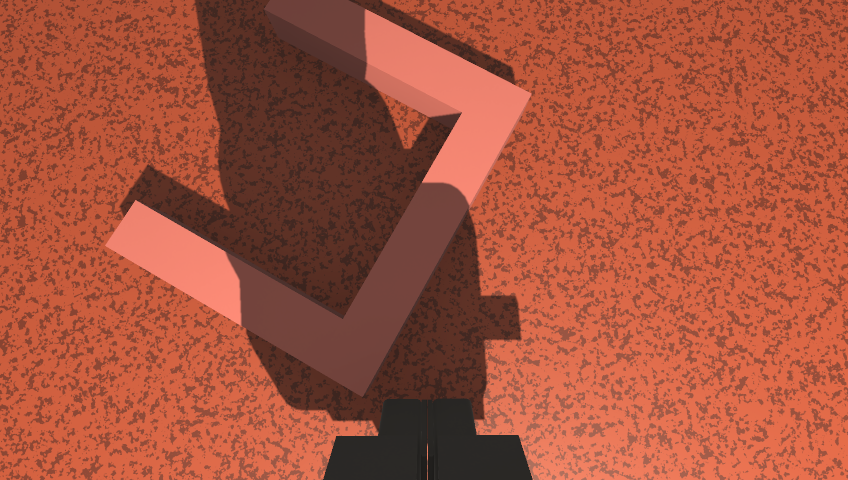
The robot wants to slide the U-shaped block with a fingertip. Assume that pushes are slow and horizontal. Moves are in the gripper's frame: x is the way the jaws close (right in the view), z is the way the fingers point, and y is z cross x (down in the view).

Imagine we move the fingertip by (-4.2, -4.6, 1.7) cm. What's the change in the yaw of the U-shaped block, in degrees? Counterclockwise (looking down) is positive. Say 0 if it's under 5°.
-30

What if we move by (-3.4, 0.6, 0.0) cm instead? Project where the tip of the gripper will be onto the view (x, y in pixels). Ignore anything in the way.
(326, 448)

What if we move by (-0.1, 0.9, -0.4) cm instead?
(424, 462)

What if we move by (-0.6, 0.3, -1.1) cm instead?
(409, 459)
